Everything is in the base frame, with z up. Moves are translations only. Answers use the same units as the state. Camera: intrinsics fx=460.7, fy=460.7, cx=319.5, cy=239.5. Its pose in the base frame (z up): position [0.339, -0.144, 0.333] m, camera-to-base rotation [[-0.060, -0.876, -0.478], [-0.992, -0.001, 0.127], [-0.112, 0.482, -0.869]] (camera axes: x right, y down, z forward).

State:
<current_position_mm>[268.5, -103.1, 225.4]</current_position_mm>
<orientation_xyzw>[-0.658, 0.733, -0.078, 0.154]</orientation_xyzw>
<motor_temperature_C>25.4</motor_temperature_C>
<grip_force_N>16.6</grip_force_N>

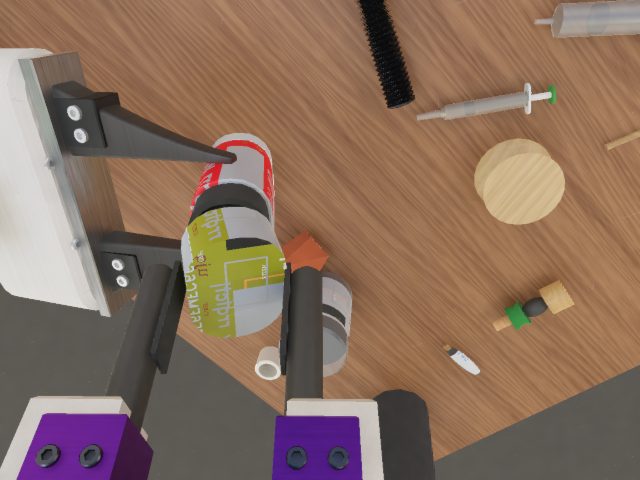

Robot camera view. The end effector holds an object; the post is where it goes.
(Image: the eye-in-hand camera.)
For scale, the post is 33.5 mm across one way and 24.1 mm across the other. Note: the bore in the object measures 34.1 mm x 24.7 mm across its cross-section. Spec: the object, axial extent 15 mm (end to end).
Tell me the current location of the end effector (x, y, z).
[268.5, -103.1, 225.4]
